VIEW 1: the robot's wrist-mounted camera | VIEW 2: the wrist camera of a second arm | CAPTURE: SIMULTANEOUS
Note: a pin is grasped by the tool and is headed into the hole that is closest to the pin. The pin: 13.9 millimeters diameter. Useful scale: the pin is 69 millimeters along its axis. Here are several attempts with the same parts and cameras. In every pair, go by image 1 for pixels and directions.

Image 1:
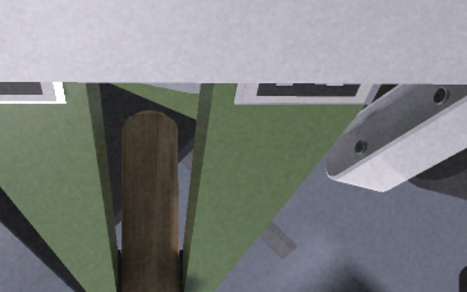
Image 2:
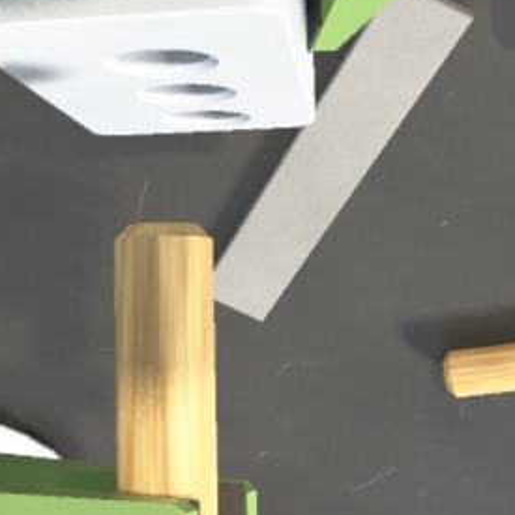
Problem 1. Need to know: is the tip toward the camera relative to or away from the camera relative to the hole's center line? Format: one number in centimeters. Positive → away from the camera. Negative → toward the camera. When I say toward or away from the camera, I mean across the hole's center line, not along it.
0.00
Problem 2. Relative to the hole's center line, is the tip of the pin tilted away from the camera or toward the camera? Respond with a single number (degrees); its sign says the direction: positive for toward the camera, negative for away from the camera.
0
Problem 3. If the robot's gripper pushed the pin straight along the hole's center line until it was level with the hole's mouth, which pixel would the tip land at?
[149, 38]
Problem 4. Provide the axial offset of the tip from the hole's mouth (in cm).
2.38 cm

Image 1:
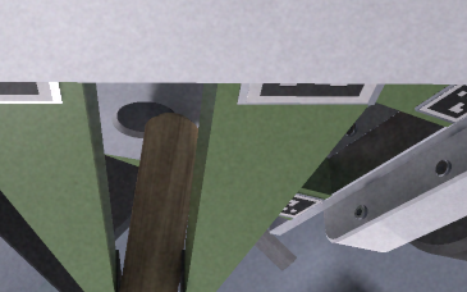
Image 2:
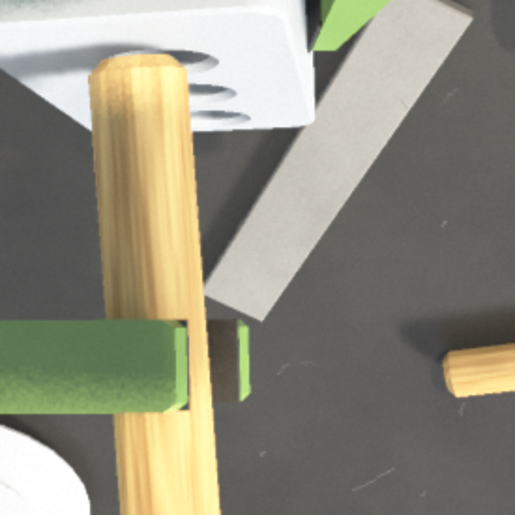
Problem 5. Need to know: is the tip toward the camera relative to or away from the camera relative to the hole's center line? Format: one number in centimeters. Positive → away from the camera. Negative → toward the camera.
0.01
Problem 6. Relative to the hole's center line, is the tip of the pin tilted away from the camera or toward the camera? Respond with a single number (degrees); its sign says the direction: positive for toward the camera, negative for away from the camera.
-1
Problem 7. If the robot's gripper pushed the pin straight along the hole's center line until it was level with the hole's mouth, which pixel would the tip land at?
[173, 121]
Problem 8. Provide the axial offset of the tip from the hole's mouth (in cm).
0.08 cm
